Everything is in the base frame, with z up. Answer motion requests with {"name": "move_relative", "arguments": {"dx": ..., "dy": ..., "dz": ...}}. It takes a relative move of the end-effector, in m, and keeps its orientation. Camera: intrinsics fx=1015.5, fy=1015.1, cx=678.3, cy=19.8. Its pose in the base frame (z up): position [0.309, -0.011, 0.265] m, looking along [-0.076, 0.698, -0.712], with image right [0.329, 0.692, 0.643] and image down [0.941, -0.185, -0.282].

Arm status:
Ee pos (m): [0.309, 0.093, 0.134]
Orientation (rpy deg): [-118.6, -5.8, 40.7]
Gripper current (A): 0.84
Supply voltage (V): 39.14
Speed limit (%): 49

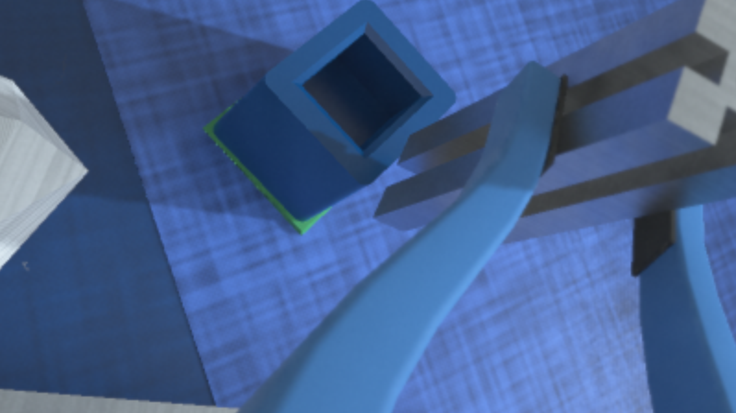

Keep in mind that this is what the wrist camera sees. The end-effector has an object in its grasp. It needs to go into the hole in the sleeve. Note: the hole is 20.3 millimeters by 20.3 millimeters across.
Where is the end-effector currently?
[0.309, 0.093, 0.134]
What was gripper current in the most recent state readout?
0.84 A
